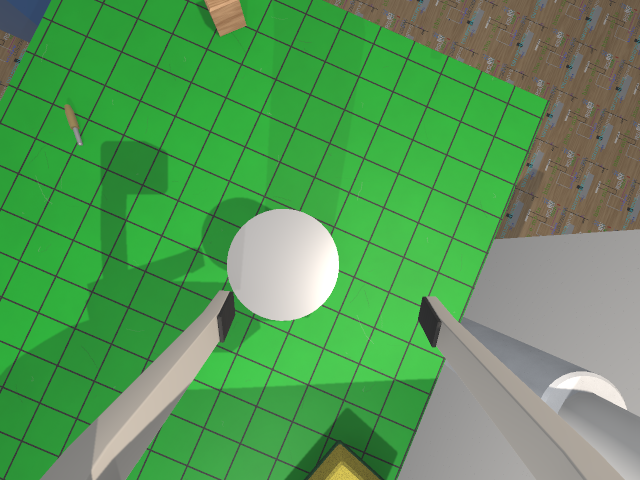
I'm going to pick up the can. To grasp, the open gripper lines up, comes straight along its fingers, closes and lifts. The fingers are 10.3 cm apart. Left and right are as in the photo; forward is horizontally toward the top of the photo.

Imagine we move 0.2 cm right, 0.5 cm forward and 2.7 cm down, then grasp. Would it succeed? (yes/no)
no

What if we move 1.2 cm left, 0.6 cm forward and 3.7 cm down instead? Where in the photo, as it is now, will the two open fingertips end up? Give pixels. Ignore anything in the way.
(231, 284) and (382, 288)

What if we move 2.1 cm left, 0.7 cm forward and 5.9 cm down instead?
(227, 279) and (363, 283)
